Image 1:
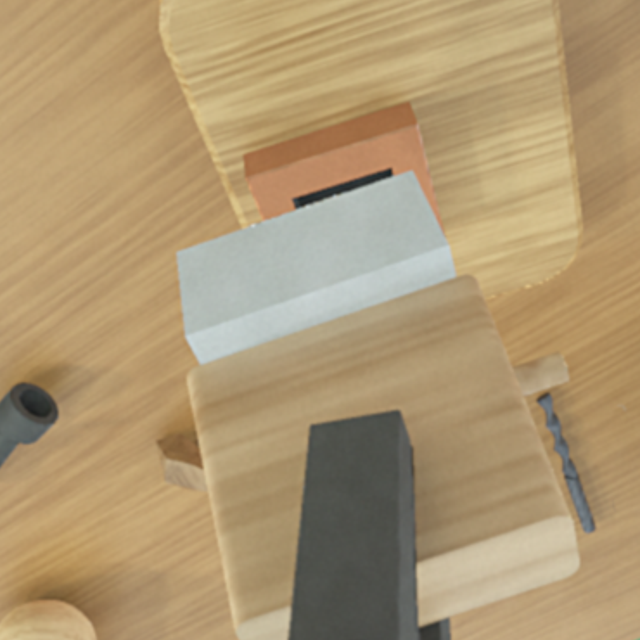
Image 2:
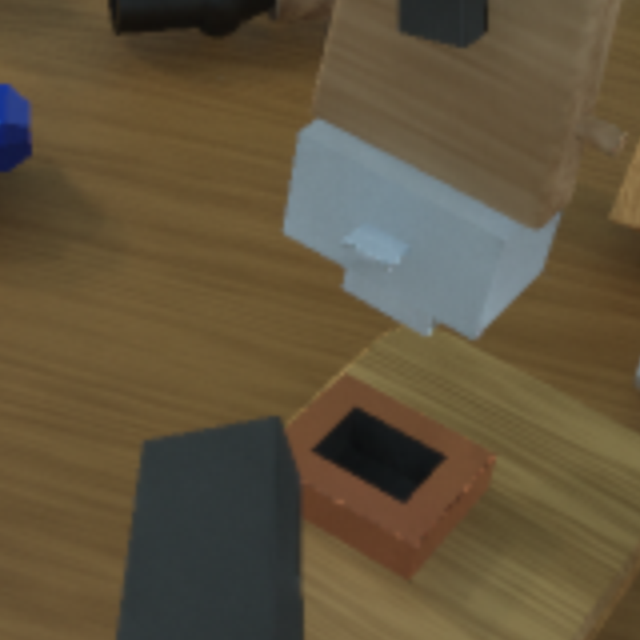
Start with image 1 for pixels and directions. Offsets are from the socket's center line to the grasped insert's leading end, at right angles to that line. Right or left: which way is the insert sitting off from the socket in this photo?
left
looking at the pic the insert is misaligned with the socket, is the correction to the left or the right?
to the right
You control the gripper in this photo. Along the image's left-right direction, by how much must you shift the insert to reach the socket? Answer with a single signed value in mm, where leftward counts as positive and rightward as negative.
-8.7 mm
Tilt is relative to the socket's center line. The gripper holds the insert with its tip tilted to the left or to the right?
The tip is tilted to the left.
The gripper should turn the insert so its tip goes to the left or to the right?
So the tip goes to the right.
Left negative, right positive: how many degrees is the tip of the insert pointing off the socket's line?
-4°
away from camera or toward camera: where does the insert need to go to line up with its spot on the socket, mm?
away from camera, 12.4 mm
